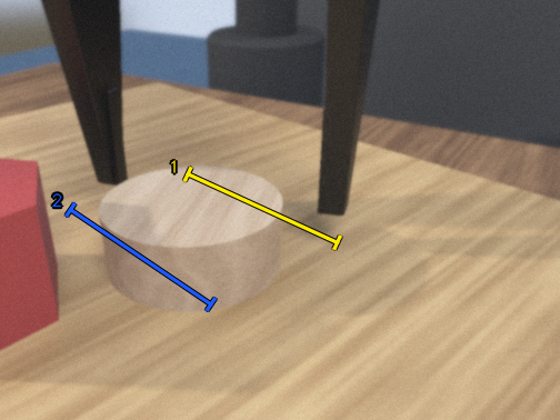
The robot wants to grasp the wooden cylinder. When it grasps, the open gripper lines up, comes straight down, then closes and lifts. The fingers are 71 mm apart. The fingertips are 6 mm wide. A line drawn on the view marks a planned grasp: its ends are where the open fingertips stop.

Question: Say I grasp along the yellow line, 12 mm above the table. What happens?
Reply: It slips out as the fingers close.
